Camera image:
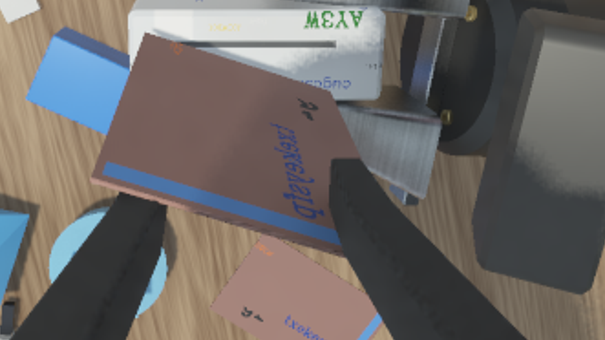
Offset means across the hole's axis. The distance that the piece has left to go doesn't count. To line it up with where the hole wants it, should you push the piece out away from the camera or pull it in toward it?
Pull in
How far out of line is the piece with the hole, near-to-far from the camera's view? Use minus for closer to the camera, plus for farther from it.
+2.2 mm
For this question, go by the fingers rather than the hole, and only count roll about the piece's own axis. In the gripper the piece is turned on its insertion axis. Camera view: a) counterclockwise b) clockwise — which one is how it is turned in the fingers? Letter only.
b
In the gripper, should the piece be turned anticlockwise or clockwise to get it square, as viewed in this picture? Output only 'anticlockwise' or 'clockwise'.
anticlockwise
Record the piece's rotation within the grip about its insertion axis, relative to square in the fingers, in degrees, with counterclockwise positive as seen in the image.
-18.5°
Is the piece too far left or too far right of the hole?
left
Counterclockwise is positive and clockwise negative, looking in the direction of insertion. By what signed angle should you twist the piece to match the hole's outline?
+18.5°
